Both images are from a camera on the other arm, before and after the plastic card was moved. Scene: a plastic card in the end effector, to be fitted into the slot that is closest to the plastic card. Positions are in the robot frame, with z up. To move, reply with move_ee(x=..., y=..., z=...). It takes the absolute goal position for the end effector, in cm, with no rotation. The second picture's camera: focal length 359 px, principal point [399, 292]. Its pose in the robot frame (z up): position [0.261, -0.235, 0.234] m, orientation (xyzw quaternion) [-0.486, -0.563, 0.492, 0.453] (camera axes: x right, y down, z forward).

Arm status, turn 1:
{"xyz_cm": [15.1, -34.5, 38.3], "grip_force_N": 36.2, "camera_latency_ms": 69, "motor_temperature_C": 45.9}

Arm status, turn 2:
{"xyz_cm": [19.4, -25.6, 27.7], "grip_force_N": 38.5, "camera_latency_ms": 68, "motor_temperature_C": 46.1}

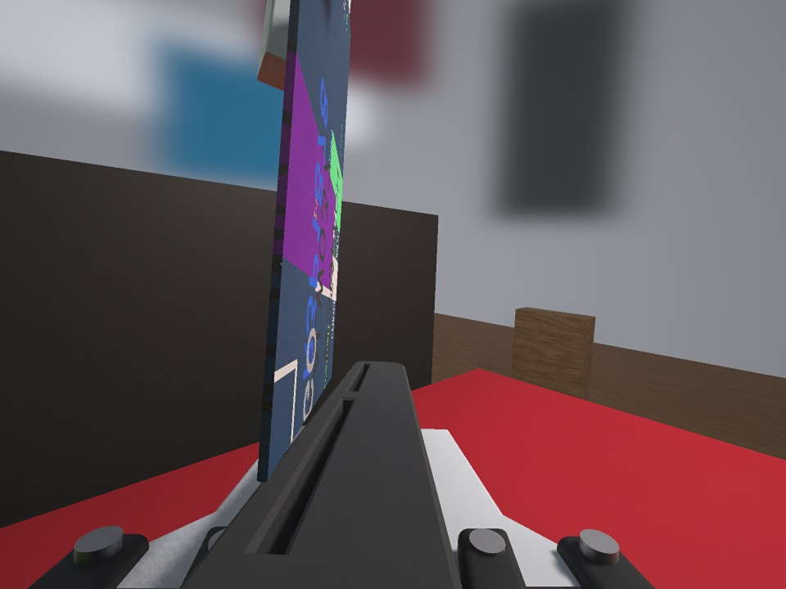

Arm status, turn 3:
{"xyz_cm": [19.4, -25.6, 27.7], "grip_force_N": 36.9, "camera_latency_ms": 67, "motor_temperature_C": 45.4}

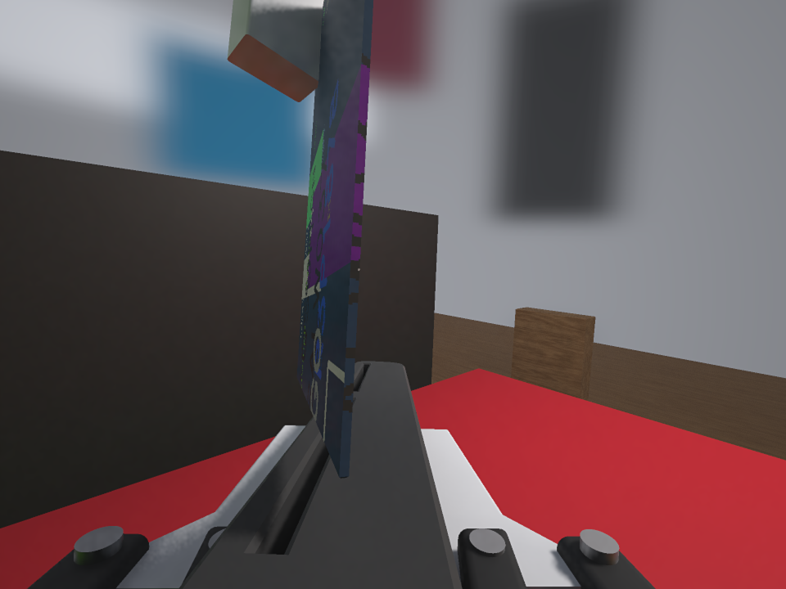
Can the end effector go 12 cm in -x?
move_ee(x=7.4, y=-25.6, z=27.7)
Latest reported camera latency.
67 ms
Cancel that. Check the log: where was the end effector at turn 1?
[15.1, -34.5, 38.3]
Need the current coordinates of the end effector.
[19.4, -25.6, 27.7]
